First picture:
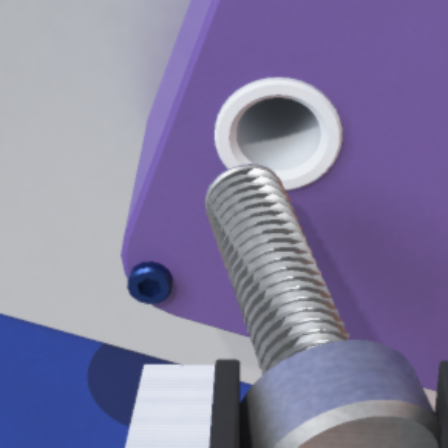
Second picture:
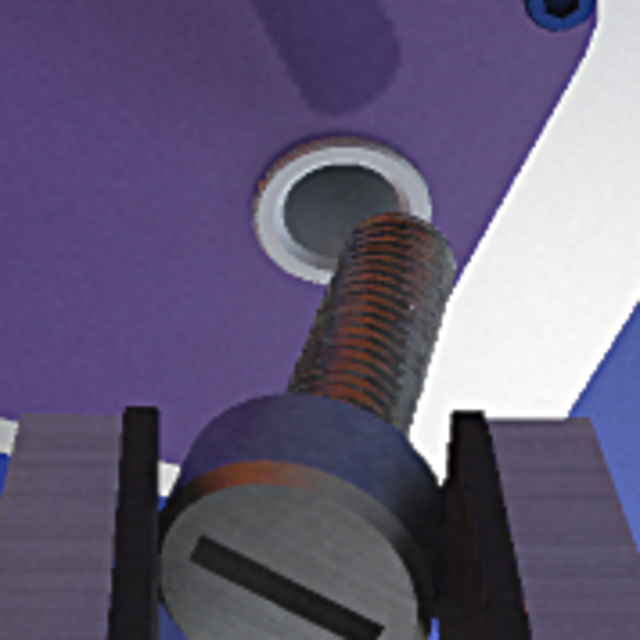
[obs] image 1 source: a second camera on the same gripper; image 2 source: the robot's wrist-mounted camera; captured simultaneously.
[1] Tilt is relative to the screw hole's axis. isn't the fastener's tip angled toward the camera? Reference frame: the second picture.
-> no
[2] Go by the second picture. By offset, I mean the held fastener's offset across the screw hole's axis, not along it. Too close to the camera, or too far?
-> Too close.
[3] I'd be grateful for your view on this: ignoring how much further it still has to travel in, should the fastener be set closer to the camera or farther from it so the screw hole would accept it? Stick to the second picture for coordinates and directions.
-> farther
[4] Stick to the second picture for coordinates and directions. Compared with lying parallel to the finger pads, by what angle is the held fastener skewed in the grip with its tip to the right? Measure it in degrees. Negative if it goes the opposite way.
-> 15
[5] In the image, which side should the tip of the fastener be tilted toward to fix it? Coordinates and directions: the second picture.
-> Left
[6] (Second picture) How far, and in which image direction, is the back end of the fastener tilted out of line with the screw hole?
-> 14° to the left
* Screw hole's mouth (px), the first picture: [278, 138]
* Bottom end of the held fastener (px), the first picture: [242, 194]
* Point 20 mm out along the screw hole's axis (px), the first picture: [278, 227]
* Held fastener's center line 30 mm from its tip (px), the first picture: [314, 377]
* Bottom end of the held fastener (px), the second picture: [399, 260]
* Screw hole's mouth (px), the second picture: [342, 217]
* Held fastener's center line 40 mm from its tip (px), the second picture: [295, 564]
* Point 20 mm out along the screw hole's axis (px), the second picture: [357, 363]
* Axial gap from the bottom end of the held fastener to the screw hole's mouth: 9 mm
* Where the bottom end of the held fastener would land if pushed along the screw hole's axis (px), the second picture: [390, 196]
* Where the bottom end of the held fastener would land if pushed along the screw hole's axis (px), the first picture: [245, 154]
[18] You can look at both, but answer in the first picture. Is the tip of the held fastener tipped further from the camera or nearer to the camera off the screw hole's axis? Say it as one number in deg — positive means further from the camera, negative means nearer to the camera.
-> -6
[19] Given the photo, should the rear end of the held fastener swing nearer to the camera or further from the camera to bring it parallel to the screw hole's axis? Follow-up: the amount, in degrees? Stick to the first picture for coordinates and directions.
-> Nearer, 6°
